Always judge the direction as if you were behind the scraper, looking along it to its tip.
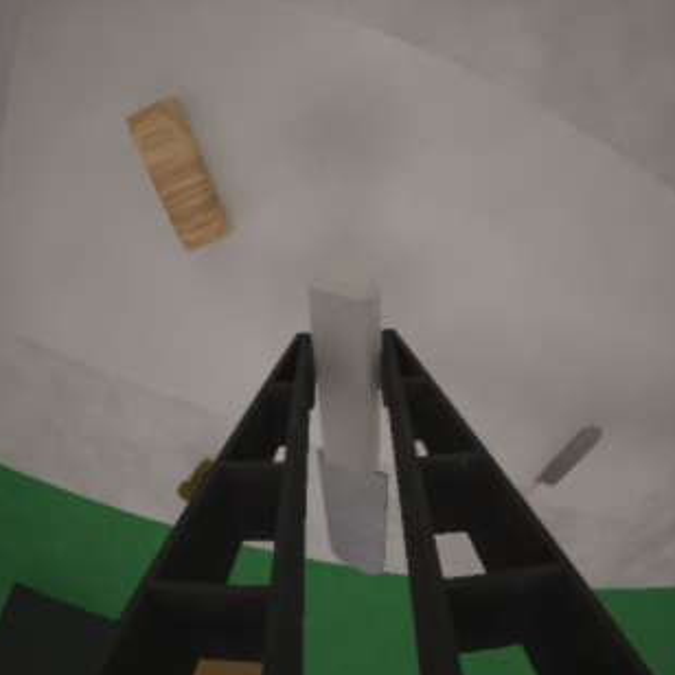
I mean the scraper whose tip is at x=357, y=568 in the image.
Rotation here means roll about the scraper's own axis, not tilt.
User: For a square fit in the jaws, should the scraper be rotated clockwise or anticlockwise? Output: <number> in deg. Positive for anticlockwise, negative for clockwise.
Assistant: 30
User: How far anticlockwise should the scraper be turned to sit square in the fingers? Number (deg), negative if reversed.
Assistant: 30
